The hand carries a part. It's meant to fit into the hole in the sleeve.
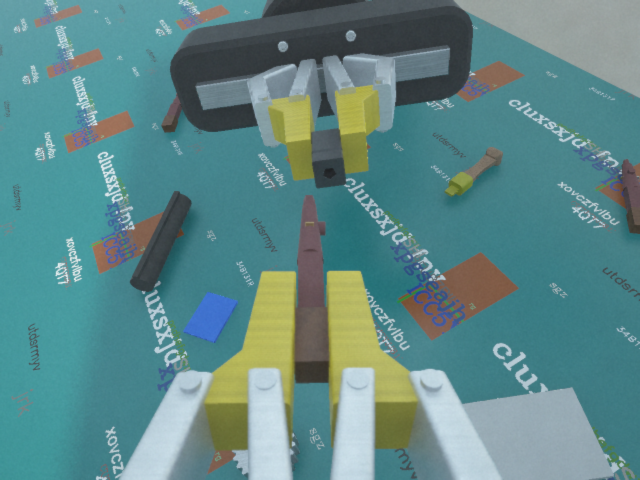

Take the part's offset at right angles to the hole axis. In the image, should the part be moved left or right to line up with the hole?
Right

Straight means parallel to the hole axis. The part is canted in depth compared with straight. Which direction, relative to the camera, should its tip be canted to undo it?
Away from the camera

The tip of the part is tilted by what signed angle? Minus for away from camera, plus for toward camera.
+3°

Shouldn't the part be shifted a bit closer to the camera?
Yes

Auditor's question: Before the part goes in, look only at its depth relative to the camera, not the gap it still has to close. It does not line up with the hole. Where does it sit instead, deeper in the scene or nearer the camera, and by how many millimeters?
Deeper in the scene, 5.7 mm

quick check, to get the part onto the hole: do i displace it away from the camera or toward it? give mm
toward the camera, 5.7 mm
